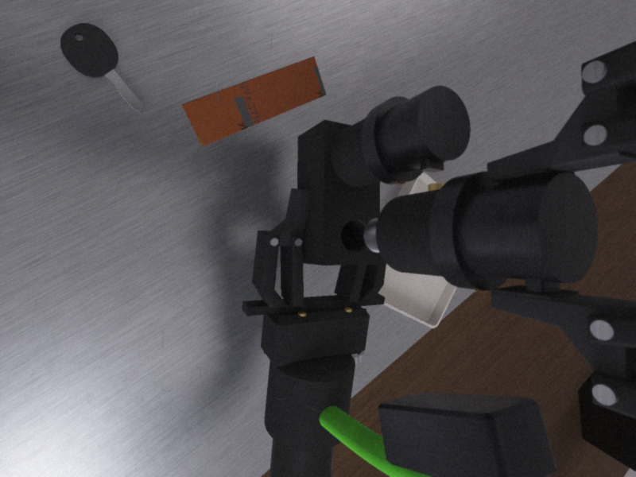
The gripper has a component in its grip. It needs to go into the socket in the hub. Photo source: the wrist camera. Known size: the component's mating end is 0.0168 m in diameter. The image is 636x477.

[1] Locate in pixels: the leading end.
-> (376, 235)
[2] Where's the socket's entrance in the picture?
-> (355, 235)
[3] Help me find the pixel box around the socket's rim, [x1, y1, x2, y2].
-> [341, 220, 368, 251]
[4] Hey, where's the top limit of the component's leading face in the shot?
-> (376, 219)
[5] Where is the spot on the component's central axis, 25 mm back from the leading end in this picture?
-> (413, 233)
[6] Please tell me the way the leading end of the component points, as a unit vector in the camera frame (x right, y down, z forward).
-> [-0.48, 0.02, 0.88]
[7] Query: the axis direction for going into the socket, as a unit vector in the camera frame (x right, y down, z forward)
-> [-0.48, 0.02, 0.88]
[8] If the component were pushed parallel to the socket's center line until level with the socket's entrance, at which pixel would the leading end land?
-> (345, 236)
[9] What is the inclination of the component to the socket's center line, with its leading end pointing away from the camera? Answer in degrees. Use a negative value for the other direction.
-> 0
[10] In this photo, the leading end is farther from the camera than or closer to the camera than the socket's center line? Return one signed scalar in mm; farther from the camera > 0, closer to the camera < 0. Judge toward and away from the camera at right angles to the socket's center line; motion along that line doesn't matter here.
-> -7
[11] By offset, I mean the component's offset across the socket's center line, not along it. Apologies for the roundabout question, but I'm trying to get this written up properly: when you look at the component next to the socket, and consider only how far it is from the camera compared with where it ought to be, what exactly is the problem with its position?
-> It's too close to the camera
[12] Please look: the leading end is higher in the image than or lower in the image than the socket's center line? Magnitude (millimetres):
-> 0 mm
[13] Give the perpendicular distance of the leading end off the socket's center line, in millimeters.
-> 7
